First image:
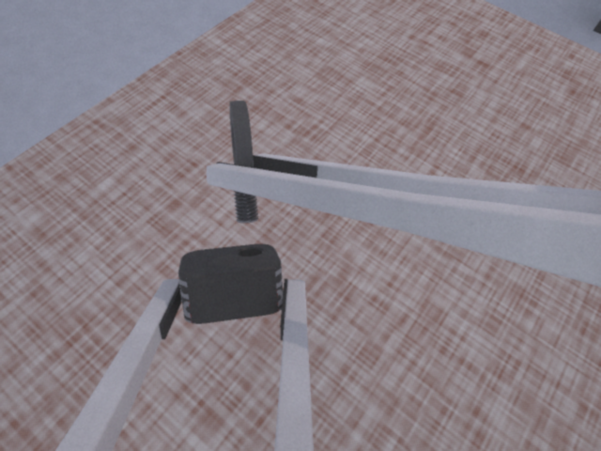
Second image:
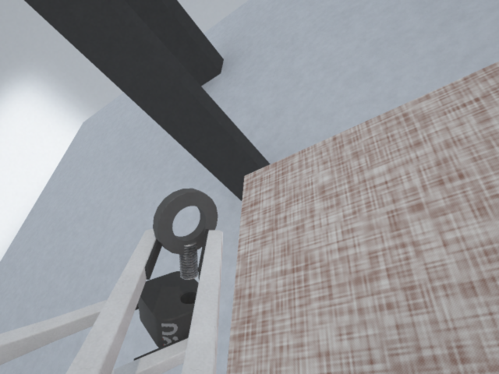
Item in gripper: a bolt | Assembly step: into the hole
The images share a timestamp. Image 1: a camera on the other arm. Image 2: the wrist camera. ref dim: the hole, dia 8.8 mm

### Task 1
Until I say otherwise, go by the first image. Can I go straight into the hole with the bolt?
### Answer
Yes. It's lined up and straight, so guide it straight in.

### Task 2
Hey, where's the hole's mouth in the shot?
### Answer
(249, 251)

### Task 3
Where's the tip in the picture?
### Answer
(247, 220)

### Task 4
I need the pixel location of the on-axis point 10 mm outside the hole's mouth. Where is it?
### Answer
(247, 224)

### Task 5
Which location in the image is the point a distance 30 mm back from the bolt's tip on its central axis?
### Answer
(239, 130)

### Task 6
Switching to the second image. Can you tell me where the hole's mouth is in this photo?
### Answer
(190, 296)

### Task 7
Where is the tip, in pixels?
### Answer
(189, 275)

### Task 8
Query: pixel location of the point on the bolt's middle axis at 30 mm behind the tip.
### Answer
(186, 211)

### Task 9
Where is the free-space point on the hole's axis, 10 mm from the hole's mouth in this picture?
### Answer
(189, 277)

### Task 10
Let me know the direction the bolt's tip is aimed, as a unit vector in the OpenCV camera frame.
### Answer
[-0.02, 0.95, 0.32]

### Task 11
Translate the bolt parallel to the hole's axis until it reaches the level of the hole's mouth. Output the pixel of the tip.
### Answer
(190, 296)

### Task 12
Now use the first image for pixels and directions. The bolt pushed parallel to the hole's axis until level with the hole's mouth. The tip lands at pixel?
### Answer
(250, 251)

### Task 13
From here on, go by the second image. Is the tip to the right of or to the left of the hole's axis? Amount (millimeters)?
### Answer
0.0 mm
